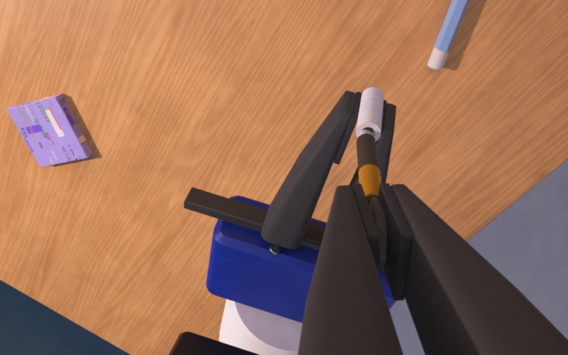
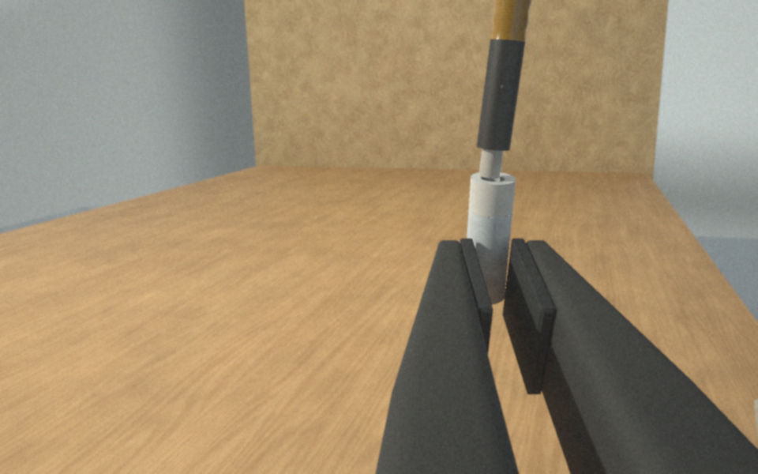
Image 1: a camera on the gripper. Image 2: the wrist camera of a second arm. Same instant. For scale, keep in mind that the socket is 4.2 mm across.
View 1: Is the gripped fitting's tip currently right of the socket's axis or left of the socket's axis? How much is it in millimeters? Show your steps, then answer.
Tip at [365, 134], socket at [368, 133]
Gap along the axis ≈ 0.4 mm
Pushed straight in, it lands at [365, 133]
Its miss has a component of 3.0 px left
Scale that way ≈ 3.14 px/mm
Offset = 3.0 / 3.14 = 1.0 mm
So: Left, 1.0 mm
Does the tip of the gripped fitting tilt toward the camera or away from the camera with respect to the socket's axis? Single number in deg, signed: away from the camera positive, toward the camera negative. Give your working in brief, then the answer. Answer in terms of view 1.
Tip at [365, 134]
50 mm back along its center line: [375, 235]
If it were straight, that would be at [350, 248]
The difference has a component of 15.0 px toward the camera
At about 2.94 px/mm, that's 15.0 / 2.94 = 5.1 mm
Its rear end leans asin(5.1 / 50) = 6° that way, so its tip points away from the camera
So: 6
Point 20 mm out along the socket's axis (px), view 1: [363, 170]
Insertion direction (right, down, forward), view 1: [0.21, -0.62, 0.76]
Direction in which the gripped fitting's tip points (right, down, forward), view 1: [0.10, -0.55, 0.83]
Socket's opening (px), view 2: [493, 177]
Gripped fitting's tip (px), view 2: [489, 176]
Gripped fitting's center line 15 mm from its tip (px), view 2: [500, 91]
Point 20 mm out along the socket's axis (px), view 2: [502, 63]
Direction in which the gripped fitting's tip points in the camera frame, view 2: [-0.09, 0.96, 0.27]
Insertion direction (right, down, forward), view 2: [0.00, 0.92, 0.39]
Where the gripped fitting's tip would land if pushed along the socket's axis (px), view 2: [489, 178]
